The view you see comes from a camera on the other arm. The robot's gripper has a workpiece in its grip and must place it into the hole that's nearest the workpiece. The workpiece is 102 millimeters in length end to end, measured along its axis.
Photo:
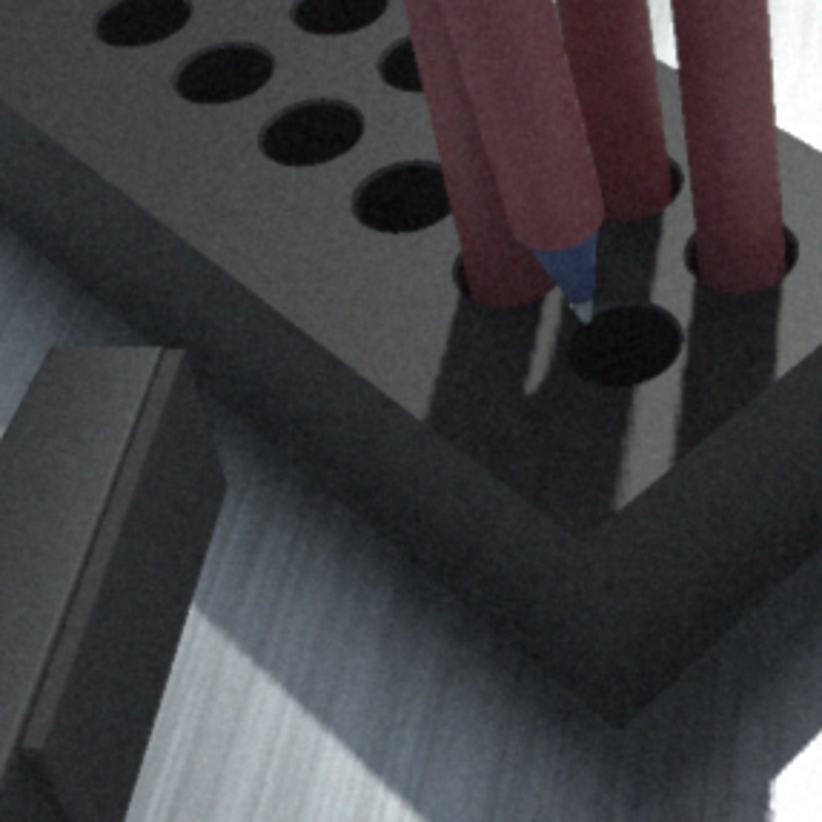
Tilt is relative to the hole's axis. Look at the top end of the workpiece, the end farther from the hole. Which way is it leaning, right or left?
Left
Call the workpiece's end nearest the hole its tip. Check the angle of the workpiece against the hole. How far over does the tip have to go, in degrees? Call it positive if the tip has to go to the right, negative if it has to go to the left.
-4°
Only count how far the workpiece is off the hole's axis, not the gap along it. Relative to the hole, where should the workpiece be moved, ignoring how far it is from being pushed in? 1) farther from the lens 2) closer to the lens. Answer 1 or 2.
2
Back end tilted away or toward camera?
toward
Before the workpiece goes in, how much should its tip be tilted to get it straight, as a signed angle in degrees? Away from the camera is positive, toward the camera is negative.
-2°
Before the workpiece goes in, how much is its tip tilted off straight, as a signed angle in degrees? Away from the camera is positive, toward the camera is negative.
+2°
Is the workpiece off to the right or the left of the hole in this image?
The left
